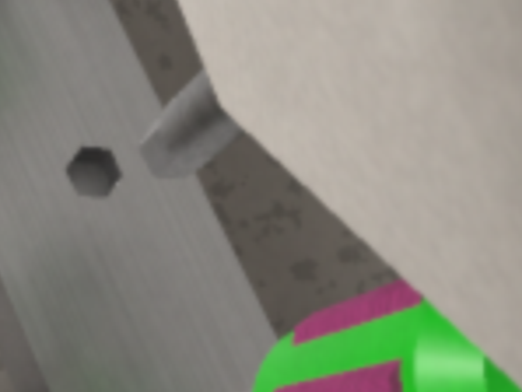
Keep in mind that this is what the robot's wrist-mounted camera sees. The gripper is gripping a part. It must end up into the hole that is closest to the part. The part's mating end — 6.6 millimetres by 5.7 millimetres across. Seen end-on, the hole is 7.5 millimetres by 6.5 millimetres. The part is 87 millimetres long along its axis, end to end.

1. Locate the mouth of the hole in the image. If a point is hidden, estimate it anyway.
[94, 172]
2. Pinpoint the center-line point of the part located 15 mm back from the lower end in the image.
[207, 116]
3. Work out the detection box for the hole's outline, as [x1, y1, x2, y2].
[66, 146, 121, 198]
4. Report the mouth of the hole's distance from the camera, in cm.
14.9 cm
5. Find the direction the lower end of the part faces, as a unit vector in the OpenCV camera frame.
[-0.27, 0.38, 0.88]
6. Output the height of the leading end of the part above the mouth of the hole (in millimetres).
32 mm
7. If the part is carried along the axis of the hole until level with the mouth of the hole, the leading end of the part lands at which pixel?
[113, 215]
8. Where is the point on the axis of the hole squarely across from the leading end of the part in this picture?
[142, 98]
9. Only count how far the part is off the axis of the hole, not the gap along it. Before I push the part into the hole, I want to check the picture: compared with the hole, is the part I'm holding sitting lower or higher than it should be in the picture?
lower
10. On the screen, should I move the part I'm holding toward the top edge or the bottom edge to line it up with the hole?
top
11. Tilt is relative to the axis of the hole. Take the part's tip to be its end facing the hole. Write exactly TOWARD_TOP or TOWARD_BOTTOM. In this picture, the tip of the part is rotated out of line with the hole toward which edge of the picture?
TOWARD_TOP
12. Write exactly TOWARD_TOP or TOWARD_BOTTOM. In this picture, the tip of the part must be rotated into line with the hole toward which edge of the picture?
TOWARD_BOTTOM
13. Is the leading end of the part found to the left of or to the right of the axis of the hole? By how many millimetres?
Right, 3 mm
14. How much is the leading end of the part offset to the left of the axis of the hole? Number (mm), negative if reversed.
-3
